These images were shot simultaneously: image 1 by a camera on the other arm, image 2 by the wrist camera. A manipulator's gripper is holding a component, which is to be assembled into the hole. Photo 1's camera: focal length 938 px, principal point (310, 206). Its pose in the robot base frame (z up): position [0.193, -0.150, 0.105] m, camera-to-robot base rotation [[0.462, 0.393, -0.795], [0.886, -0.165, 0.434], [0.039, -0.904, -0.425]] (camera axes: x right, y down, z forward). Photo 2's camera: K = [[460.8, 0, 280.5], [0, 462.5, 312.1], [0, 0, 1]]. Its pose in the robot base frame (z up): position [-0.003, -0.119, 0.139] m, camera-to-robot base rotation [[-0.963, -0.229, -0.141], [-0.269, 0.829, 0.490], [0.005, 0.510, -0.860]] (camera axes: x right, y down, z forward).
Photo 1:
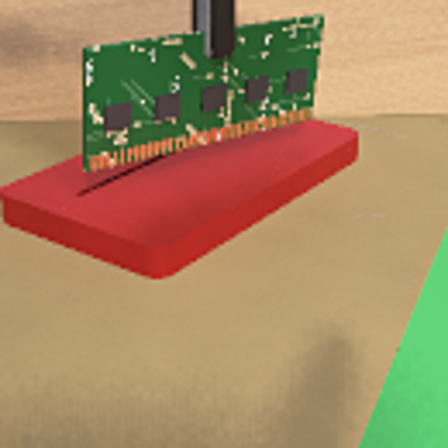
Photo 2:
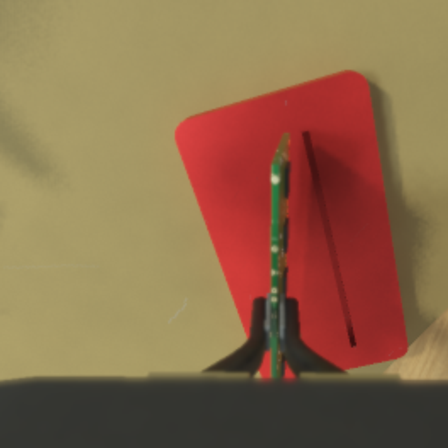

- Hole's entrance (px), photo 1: (174, 150)
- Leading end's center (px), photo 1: (207, 142)
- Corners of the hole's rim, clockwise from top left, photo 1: (78, 192), (245, 115), (251, 117), (84, 194)
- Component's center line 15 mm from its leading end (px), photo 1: (211, 88)
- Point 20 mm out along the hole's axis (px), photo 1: (172, 80)
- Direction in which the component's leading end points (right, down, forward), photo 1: [-0.12, 0.88, 0.46]
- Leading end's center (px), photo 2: (284, 262)
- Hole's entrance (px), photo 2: (332, 252)
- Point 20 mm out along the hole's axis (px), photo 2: (340, 282)
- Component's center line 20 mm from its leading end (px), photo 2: (278, 296)
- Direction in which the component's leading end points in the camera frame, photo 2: [0.09, -0.53, 0.84]
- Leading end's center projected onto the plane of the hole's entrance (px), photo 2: (284, 252)
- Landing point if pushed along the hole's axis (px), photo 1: (207, 167)

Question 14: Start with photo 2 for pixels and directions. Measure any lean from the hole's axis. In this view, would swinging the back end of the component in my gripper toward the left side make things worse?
Yes

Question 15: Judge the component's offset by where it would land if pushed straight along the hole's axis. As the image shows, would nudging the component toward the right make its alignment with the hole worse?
No

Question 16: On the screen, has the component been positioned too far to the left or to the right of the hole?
It has been positioned too far to the left.

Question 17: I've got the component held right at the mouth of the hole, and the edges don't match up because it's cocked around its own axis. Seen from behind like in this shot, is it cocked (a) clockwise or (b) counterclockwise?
a

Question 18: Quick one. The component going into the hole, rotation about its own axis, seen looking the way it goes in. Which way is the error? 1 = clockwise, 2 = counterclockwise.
1

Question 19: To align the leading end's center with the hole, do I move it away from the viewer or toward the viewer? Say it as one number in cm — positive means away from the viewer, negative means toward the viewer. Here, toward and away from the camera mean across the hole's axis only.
+0.24

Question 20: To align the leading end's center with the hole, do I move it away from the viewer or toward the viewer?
Away

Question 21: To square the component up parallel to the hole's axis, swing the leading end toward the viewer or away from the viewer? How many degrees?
1 deg away

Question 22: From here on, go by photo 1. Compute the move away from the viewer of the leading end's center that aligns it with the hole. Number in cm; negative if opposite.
+1.21
